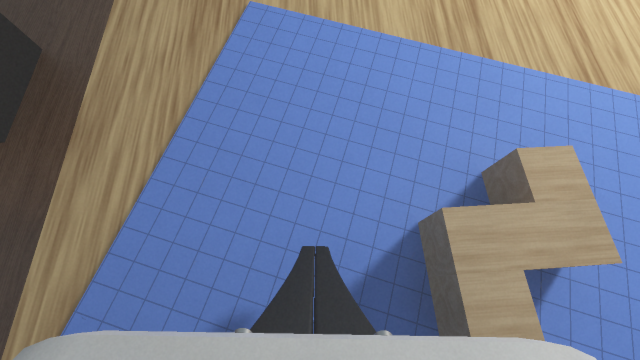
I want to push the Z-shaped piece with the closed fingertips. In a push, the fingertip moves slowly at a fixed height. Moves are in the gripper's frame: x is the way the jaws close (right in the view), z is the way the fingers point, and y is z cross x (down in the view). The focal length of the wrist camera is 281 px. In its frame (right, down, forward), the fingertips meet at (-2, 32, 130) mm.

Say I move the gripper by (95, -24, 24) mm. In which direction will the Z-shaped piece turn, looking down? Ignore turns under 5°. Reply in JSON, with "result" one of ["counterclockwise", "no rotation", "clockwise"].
{"result": "clockwise"}

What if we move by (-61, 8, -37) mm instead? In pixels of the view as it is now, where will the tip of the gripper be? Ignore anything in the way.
(139, 330)

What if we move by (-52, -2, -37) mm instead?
(160, 312)

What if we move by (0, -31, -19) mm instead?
(315, 215)

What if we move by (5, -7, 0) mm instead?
(326, 237)

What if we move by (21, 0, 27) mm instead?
(354, 219)

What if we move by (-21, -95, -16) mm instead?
(241, 3)
